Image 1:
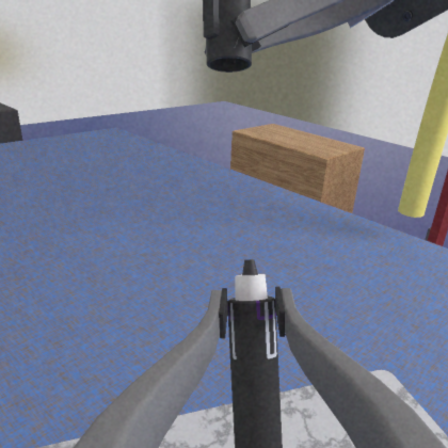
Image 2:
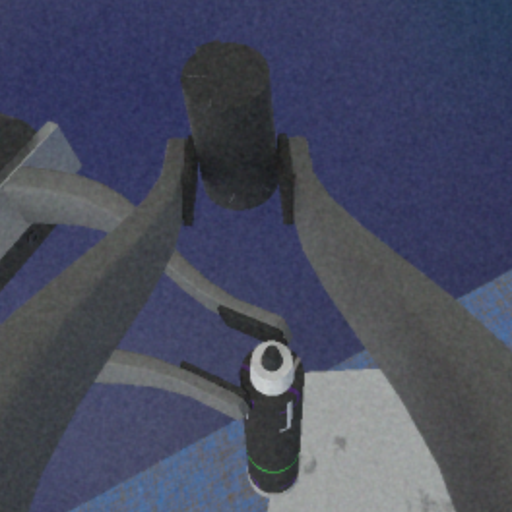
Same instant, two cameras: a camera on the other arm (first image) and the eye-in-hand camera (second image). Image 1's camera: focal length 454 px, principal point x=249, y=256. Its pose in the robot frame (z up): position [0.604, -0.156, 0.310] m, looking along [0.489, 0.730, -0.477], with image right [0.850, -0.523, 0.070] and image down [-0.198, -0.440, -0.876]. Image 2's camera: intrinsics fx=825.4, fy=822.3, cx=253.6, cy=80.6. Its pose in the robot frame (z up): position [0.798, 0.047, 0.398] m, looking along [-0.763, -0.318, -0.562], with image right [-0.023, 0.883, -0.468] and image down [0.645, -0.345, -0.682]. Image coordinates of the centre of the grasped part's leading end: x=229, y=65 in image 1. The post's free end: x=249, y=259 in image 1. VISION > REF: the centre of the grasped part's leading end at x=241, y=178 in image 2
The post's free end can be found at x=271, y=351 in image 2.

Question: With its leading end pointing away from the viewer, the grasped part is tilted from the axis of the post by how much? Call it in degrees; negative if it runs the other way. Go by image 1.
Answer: 3

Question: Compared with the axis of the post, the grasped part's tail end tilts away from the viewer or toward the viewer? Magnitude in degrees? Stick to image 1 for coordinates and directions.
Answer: toward, 3°

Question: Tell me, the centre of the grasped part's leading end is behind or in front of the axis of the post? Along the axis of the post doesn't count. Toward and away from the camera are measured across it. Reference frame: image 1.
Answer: in front

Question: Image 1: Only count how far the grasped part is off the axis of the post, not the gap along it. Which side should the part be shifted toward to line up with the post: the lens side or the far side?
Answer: the far side

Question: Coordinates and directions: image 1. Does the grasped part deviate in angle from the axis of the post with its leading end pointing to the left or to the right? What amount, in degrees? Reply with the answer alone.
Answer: left, 2°

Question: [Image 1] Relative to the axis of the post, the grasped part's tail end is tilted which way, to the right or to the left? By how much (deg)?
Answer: right, 2°
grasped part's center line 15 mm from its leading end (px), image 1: x=228, y=18
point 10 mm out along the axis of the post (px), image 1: x=248, y=231
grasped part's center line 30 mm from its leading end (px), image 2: x=225, y=79
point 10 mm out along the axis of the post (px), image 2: x=271, y=334
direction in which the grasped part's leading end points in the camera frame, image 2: [0.08, 0.66, 0.75]
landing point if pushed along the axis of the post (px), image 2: x=249, y=323
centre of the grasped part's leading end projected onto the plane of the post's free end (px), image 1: x=238, y=260
